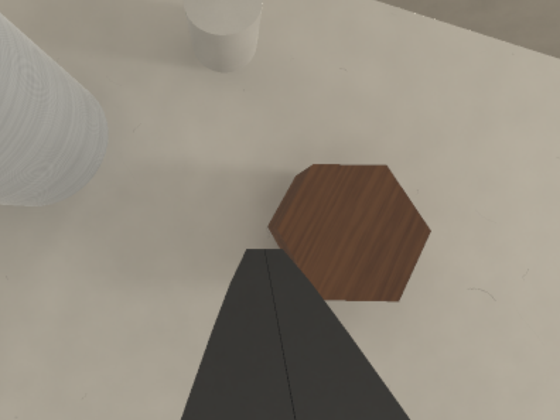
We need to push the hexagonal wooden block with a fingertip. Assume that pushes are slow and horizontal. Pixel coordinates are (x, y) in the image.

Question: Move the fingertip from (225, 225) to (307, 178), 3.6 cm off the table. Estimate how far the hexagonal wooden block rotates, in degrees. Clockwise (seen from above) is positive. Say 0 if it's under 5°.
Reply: 25
